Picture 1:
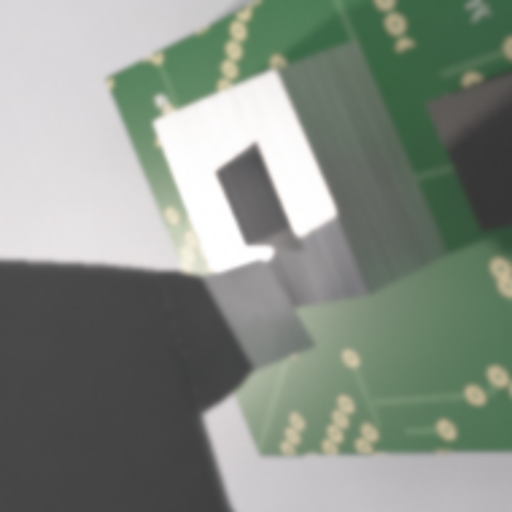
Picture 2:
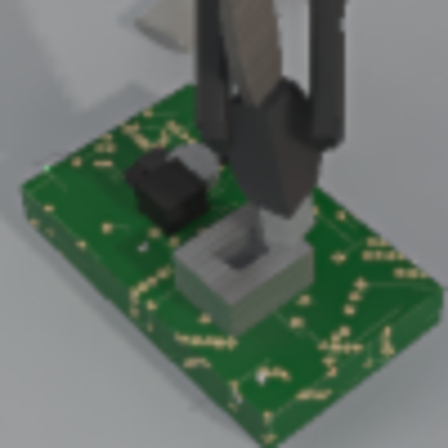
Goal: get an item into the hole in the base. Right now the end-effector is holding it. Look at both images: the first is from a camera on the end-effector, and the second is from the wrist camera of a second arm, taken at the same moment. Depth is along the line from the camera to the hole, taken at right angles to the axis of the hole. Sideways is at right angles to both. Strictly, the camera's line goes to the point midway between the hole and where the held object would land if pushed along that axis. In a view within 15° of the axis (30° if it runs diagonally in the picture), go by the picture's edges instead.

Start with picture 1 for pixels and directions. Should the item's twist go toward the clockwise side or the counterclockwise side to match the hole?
clockwise
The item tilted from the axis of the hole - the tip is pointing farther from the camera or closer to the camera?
Farther
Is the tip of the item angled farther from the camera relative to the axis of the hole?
Yes
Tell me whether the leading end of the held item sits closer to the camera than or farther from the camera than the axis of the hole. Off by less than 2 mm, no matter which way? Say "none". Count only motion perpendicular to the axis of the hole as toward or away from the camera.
Farther
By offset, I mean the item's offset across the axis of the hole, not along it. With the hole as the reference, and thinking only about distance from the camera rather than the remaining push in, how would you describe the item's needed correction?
Closer to the camera
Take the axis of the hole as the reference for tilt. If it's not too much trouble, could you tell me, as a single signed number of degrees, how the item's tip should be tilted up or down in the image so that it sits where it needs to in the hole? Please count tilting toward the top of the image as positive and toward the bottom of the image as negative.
+4°
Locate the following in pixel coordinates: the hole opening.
(253, 202)
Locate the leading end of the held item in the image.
(268, 313)
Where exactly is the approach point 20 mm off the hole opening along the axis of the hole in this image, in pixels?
(13, 306)
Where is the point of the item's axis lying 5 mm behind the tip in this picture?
(218, 332)
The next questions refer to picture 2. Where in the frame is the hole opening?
(242, 250)
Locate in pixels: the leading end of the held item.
(292, 229)
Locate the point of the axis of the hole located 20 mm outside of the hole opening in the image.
(238, 149)
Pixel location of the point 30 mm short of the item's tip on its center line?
(259, 69)
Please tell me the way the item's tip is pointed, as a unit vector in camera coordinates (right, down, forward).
[0.11, 0.68, 0.72]
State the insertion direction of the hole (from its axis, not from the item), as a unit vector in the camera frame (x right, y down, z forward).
[-0.03, 0.68, 0.74]
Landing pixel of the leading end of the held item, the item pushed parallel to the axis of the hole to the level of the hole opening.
(292, 232)
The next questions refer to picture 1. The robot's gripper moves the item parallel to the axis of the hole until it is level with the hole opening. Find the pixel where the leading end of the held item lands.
(275, 309)
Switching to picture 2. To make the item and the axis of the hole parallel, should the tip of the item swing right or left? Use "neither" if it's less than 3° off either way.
Left
